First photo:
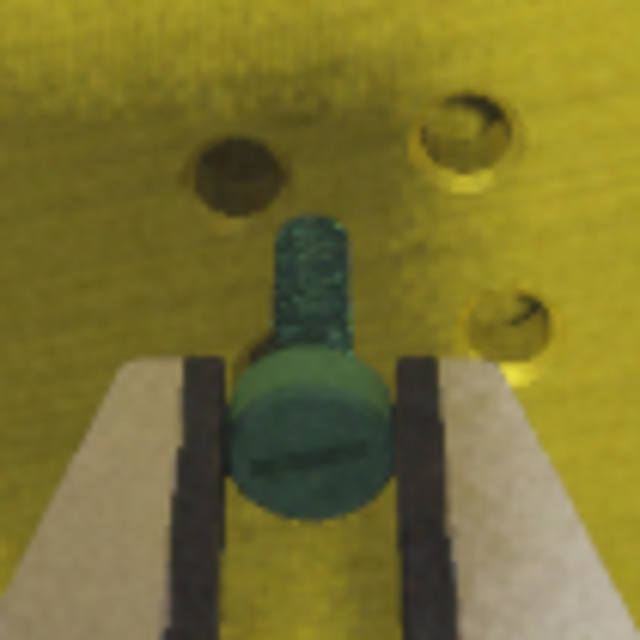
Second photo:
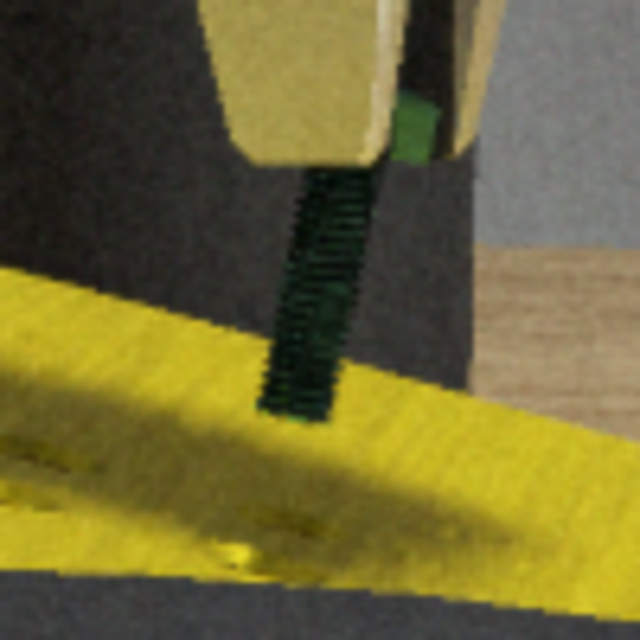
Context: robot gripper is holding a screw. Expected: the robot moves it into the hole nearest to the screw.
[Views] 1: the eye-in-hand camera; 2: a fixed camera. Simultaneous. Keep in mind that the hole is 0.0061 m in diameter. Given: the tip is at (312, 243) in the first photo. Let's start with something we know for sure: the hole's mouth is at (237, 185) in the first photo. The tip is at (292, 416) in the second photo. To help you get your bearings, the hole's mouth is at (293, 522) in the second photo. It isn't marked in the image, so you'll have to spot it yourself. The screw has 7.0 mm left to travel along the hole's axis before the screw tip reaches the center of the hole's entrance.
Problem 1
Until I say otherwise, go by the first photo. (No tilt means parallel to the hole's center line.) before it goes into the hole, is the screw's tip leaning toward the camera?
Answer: yes
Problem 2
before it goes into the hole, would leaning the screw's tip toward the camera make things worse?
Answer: yes
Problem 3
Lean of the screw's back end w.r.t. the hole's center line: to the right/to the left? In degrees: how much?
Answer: 0°
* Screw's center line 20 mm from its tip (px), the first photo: (310, 458)
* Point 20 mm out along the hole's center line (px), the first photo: (226, 364)
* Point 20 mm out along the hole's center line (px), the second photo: (374, 204)
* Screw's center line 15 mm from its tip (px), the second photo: (343, 169)
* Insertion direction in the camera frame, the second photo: [-0.27, 0.94, 0.20]
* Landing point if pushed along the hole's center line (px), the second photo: (264, 529)
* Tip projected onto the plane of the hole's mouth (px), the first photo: (312, 187)
